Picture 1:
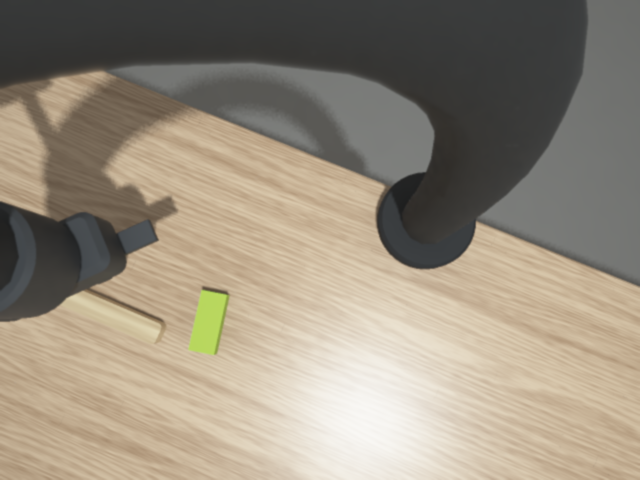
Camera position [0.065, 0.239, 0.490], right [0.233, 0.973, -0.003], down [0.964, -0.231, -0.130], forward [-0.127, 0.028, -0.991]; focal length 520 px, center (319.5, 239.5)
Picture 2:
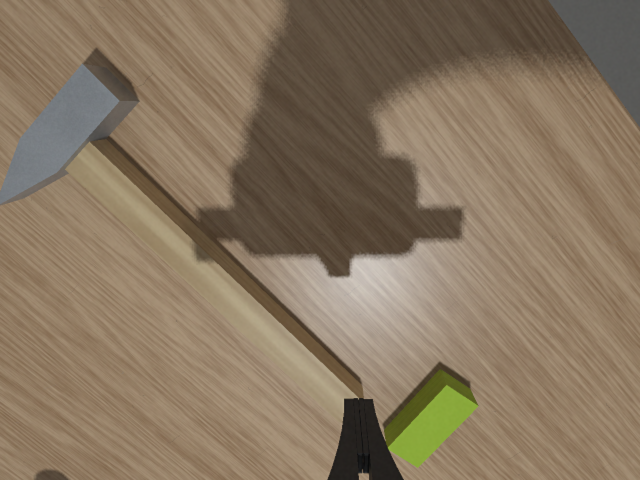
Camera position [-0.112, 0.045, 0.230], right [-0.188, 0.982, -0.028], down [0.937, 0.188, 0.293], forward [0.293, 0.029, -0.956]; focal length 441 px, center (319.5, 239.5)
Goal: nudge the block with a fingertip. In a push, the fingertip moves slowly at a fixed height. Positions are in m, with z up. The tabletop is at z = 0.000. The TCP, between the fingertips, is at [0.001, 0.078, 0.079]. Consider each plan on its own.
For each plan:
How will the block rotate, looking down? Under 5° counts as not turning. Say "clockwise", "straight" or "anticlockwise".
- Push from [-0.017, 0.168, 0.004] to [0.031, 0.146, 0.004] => straight
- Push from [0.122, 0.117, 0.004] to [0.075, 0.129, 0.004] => straight
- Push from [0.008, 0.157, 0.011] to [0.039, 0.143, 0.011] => straight
